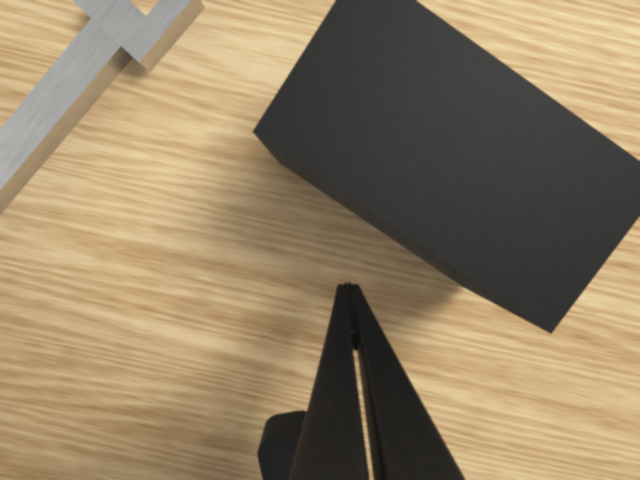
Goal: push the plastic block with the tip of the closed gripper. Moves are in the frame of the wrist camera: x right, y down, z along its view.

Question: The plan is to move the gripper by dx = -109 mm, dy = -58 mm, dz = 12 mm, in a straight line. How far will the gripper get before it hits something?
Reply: All the way
